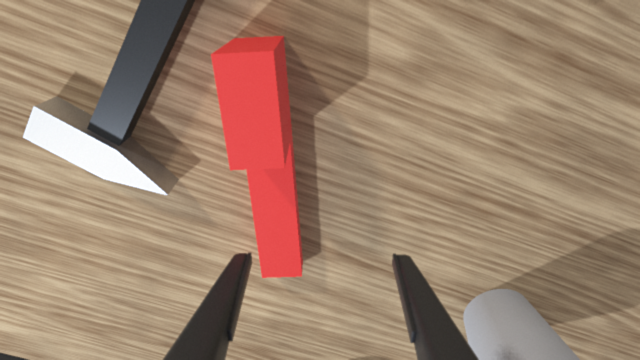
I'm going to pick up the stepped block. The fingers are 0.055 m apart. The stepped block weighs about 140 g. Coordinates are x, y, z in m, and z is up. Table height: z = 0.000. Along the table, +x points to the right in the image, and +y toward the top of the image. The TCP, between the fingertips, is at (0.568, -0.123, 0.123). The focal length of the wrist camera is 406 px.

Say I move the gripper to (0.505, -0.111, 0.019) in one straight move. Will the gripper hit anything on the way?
Yes.
